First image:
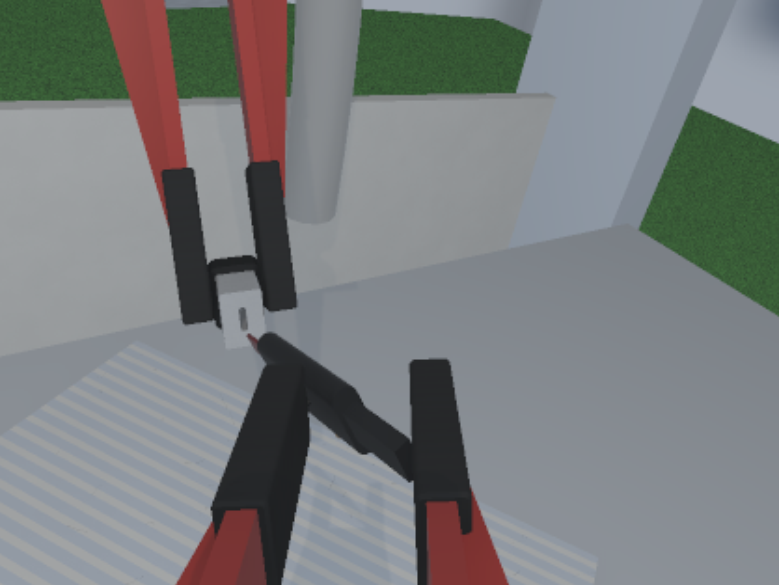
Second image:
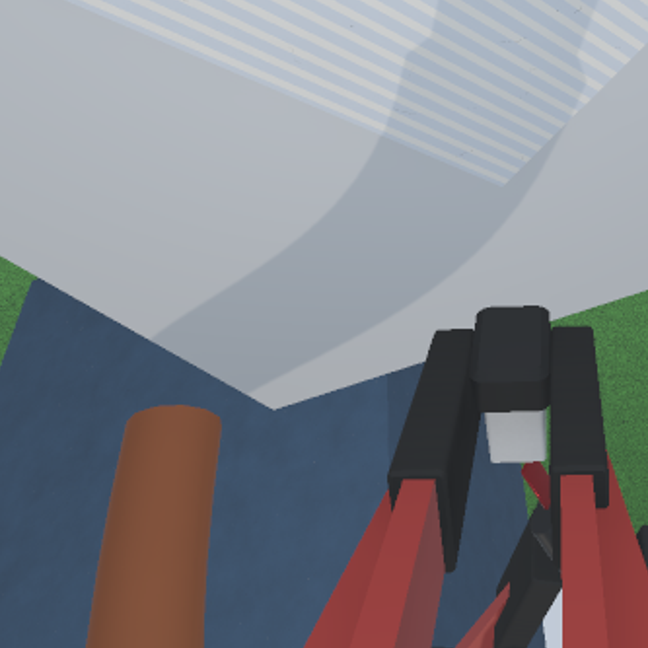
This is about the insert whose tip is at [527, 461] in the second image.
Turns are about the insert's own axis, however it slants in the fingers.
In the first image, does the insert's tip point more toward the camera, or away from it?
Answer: Away
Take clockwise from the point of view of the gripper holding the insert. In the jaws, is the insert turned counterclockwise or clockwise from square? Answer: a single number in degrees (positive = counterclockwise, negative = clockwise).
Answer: 22.0
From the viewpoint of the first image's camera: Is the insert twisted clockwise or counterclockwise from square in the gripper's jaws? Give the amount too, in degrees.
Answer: 22.0° counterclockwise
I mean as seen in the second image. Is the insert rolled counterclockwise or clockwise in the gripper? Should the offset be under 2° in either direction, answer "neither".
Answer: Clockwise
